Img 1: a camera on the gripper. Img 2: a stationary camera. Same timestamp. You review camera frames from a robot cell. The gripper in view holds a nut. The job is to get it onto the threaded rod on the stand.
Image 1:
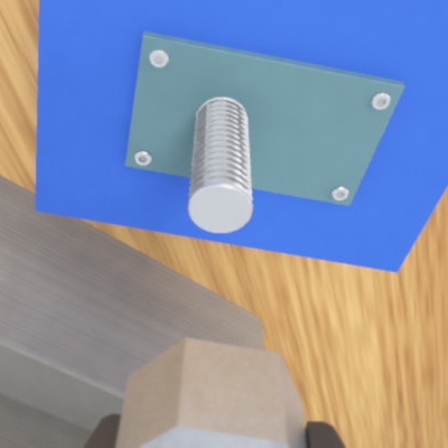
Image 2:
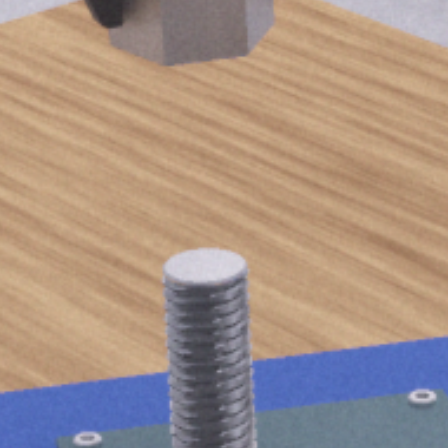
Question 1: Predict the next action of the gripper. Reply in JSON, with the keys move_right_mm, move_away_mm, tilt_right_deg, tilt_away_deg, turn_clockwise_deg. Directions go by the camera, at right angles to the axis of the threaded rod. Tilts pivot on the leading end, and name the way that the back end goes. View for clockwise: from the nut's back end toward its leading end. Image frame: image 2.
{"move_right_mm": 0.0, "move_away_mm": 0.0, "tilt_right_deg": 0, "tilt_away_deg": 1, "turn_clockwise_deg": 0}
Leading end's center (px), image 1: (216, 388)
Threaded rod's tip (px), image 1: (219, 210)
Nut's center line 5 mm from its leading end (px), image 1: (215, 417)
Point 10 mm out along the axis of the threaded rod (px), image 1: (219, 240)
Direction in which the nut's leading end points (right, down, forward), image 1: [0.06, -0.57, 0.82]
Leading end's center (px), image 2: (192, 35)
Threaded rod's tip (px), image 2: (204, 264)
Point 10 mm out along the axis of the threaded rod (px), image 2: (201, 214)
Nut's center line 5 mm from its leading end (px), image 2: (190, 9)
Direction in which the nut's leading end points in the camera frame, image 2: [0.10, 0.90, 0.43]
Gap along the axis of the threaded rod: 44.5 mm
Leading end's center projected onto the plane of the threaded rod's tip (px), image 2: (204, 264)
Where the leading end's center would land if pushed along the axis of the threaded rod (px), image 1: (219, 210)
